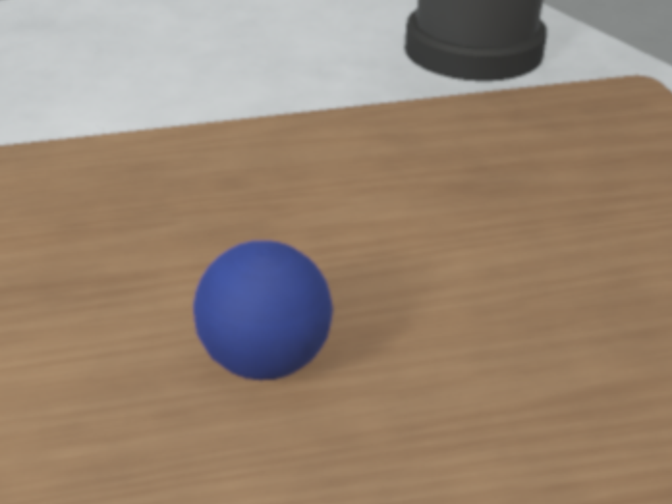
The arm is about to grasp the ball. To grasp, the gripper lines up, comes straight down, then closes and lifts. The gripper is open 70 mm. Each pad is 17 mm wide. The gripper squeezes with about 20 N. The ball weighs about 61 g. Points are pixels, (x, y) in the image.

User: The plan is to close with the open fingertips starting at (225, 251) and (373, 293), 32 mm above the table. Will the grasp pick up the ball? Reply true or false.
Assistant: false
